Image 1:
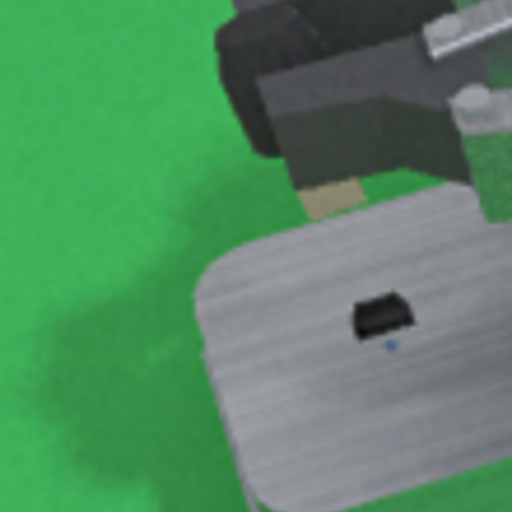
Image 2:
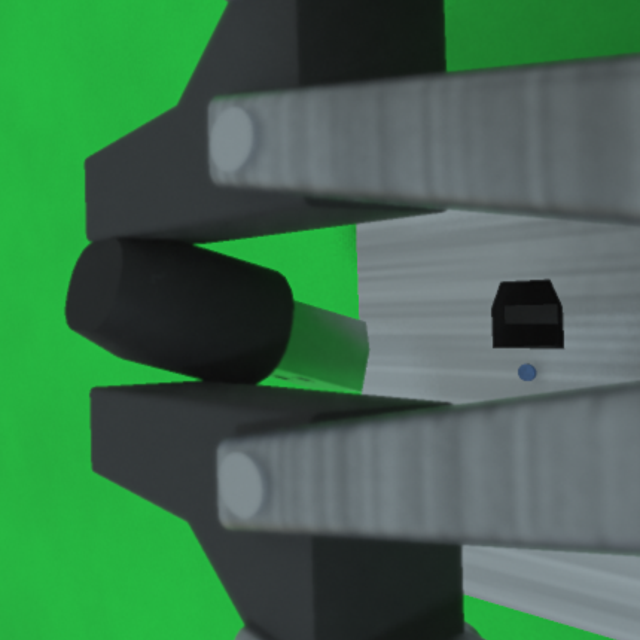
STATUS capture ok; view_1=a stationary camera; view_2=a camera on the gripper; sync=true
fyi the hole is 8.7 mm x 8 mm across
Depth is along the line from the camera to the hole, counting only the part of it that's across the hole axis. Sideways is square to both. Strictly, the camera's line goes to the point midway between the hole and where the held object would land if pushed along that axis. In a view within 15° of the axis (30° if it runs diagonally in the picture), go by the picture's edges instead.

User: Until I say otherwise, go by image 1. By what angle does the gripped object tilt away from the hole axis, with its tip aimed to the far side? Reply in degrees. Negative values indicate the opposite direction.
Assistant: -15

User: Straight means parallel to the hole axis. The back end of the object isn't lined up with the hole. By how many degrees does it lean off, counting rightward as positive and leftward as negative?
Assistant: -6°

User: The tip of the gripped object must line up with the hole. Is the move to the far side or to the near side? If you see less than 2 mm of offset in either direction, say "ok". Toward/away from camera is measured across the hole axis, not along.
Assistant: far side

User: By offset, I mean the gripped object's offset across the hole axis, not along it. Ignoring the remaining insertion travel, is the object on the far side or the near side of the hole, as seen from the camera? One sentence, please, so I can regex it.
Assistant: It is on the near side.

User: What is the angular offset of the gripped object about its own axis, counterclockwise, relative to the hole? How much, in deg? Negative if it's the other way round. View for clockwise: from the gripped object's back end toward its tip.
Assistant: 0

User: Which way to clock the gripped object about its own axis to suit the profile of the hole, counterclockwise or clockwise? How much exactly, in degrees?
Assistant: 0°
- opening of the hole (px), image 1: (381, 315)
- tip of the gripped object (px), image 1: (336, 200)
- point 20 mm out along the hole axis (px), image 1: (350, 220)
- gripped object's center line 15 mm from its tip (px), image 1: (295, 113)
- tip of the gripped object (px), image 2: (342, 356)
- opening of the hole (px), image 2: (525, 314)
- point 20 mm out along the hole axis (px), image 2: (404, 317)
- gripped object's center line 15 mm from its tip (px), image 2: (223, 322)
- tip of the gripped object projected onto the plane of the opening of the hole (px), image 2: (518, 347)
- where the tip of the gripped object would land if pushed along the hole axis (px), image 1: (380, 335)

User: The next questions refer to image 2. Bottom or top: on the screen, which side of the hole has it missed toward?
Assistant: bottom

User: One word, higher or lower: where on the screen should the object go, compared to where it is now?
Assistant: higher
